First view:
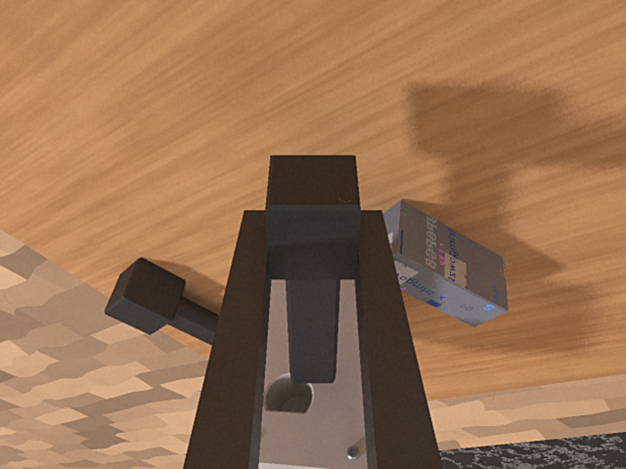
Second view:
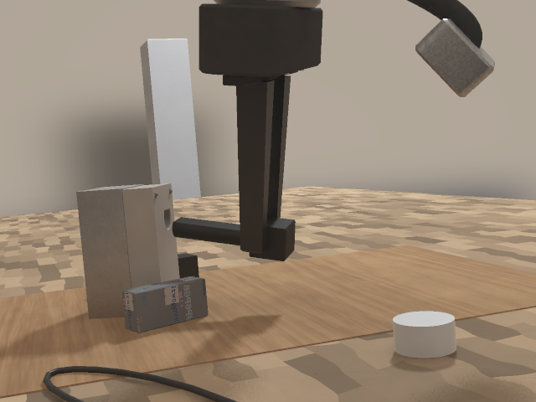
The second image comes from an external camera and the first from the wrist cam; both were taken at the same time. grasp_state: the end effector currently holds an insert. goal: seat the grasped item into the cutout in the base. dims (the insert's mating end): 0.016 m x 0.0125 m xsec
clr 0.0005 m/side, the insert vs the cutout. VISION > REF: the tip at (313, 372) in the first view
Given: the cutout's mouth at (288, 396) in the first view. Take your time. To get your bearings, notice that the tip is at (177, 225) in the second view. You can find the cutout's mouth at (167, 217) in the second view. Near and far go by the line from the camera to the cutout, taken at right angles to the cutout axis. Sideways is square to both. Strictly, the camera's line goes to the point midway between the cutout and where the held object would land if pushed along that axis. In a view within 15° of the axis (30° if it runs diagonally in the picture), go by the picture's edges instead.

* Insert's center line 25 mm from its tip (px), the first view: (313, 326)
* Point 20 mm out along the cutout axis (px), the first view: (273, 371)
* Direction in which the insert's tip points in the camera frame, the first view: [0.00, 0.74, 0.67]
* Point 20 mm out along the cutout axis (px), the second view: (195, 215)
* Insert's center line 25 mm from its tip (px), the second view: (210, 230)
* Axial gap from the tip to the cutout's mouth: 9 mm
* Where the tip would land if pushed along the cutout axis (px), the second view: (164, 226)
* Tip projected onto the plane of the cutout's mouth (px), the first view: (318, 383)
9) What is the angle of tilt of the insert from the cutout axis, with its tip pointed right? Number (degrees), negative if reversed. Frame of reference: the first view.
-14
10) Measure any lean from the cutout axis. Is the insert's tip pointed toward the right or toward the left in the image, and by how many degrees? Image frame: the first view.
Toward the left, 14°
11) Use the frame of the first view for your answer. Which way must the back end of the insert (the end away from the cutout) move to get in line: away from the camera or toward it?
Toward it
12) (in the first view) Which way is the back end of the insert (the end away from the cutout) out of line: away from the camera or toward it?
Away from the camera
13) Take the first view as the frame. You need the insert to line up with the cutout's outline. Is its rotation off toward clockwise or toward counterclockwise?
It's off toward counterclockwise.
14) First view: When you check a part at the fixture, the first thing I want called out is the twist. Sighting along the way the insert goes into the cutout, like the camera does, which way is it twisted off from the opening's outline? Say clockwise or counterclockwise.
counterclockwise
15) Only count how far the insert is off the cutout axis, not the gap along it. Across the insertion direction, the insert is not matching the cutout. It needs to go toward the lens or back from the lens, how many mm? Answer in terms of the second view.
Back from the lens, 9 mm.
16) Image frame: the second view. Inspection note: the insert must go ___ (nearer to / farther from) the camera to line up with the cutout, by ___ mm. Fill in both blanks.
Farther from, 9 mm
